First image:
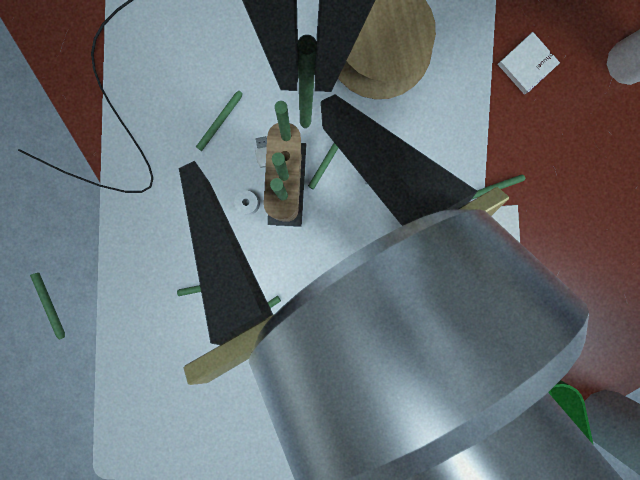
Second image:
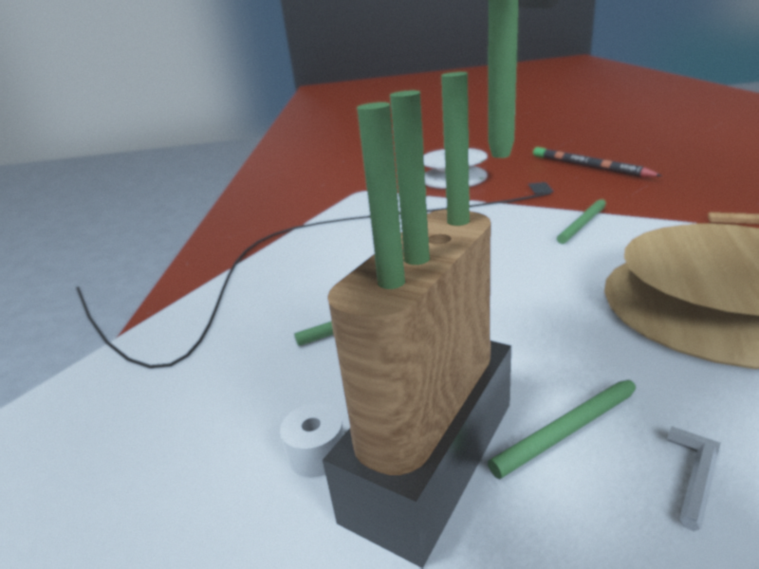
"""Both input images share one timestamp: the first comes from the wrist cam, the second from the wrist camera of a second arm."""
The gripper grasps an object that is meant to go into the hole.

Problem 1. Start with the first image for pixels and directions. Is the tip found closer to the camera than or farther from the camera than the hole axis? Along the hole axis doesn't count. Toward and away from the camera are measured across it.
farther
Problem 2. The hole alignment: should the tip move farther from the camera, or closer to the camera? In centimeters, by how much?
1.28 cm closer
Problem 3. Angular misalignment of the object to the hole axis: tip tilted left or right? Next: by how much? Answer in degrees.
0°
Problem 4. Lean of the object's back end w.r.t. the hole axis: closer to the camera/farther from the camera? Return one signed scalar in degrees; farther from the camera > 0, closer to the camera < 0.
0
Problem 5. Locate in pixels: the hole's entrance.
[285, 155]
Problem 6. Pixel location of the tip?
[305, 124]
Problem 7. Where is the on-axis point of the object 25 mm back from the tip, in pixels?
[305, 106]
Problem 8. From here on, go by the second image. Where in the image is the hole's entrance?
[439, 239]
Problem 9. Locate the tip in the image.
[500, 155]
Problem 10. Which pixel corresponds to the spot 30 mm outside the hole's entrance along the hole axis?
[434, 143]
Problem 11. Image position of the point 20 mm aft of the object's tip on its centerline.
[501, 85]
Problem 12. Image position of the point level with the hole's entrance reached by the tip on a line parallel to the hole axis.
[499, 226]
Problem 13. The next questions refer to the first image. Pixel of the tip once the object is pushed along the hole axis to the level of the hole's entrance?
[305, 137]
